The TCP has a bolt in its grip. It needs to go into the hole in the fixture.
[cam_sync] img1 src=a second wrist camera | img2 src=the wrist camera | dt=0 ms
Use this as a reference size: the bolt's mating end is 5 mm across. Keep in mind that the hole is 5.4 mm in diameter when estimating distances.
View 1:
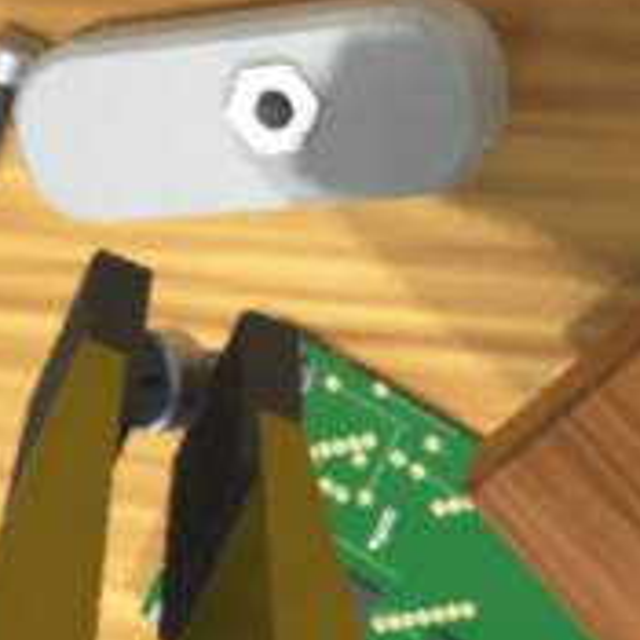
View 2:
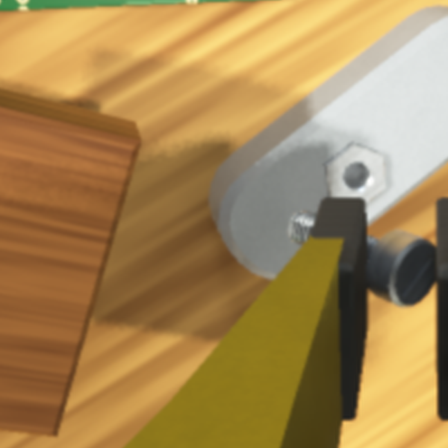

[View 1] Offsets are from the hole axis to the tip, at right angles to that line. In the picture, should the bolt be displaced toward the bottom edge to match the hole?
No
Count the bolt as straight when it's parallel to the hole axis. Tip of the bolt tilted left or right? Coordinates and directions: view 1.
Right
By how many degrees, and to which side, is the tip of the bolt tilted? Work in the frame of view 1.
24° to the right
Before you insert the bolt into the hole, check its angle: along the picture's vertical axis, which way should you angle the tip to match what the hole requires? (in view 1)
Up
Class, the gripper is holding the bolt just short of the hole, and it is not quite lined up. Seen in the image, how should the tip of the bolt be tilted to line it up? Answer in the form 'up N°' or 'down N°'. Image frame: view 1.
up 13°
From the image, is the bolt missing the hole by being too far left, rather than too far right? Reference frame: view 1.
No
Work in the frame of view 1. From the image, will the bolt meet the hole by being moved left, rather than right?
Yes
